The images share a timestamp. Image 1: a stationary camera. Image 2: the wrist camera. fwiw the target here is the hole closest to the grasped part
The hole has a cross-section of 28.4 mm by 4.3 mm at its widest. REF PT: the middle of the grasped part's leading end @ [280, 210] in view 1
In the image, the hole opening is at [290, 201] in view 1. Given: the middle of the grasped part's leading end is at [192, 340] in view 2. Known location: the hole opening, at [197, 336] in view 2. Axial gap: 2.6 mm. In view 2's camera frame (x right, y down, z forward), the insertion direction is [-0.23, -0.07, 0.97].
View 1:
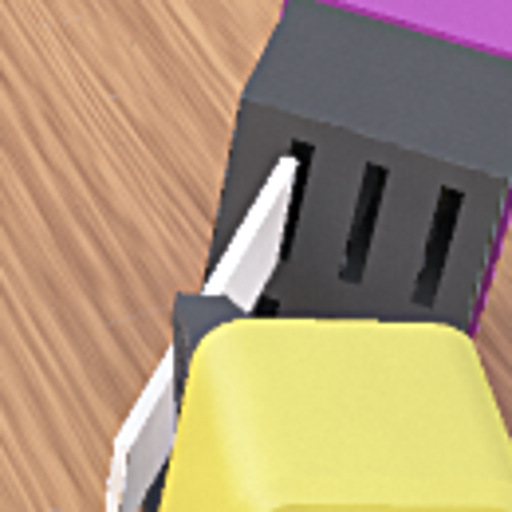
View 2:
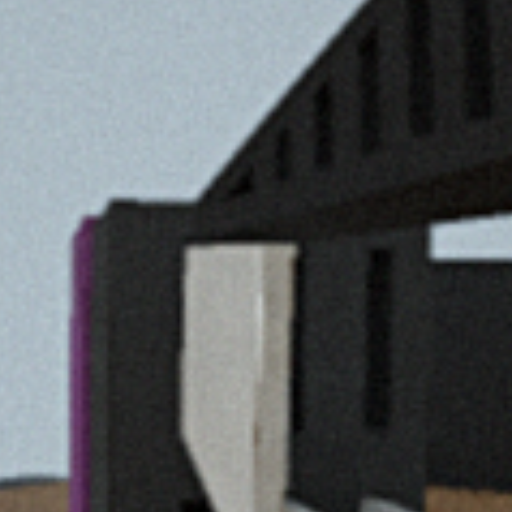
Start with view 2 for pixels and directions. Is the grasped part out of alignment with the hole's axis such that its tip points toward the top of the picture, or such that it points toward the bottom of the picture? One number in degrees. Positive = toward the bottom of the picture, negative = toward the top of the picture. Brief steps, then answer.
Tip at [192, 340]
50 mm back along its center line: [234, 382]
If it were straight, that would be at [276, 340]
The difference has a component of 42.1 px toward the bottom of the picture
At about 10.15 px/mm, that's 42.1 / 10.15 = 4.1 mm
Its back end leans asin(4.1 / 50) = 5° that way, so its tip points toward the top of the picture
Answer: -5

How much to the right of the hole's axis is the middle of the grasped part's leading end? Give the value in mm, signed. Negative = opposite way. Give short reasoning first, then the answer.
Tip at [192, 340], hole at [197, 336]
Gap along the axis ≈ 2.6 mm
Pushed straight in, it lands at [189, 340]
Its miss has a component of 7.8 px to the left
Scale that way ≈ 6.74 px/mm
Offset = 7.8 / 6.74 = 1.2 mm
Answer: -1.2

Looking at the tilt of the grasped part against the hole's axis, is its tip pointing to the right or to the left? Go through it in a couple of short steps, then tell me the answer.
Tip at [192, 340]
50 mm back along its center line: [234, 382]
If it were straight, that would be at [276, 340]
The difference has a component of 41.5 px to the left
At about 9.9 px/mm, that's 41.5 / 9.9 = 4.2 mm
Its back end leans asin(4.2 / 50) = 5° that way, so its tip points to the right
Answer: Right
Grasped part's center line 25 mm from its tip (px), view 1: [228, 299]
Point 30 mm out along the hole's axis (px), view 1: [244, 302]
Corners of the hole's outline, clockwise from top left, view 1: [292, 138], [315, 145], [288, 262], [266, 255]
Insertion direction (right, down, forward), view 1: [0.31, -0.51, 0.80]
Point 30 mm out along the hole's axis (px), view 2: [240, 335]
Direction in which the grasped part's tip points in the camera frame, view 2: [-0.14, -0.15, 0.98]
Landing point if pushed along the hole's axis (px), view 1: [284, 202]
